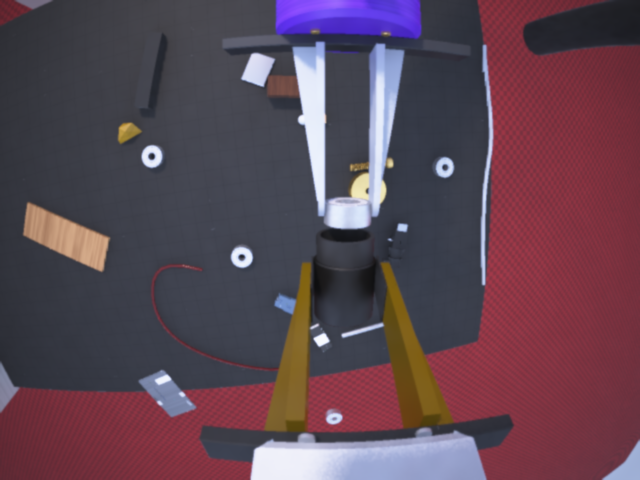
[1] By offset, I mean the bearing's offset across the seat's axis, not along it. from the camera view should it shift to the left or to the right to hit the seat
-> to the left

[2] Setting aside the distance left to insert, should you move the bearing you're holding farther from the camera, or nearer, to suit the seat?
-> Nearer

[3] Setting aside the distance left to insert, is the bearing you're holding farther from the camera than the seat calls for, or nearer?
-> Farther
